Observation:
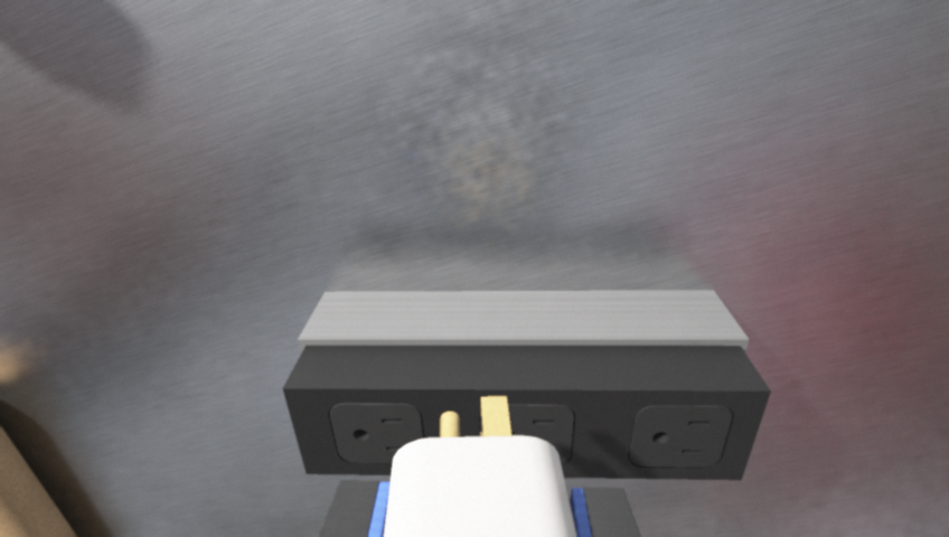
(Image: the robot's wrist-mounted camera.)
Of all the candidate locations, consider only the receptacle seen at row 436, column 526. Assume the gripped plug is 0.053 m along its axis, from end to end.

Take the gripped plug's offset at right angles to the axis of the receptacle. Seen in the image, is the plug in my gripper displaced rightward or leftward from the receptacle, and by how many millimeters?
Leftward, 15.3 mm
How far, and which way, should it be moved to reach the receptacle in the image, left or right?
15.3 mm right
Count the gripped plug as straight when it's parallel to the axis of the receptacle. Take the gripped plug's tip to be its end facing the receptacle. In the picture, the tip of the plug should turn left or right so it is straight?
right
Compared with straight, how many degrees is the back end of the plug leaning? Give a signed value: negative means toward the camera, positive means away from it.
+2°
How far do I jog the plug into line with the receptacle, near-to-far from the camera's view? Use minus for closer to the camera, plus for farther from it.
+31.5 mm
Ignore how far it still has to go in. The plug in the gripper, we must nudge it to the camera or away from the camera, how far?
Away from the camera, 31.5 mm.
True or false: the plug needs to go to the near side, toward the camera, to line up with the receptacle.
False
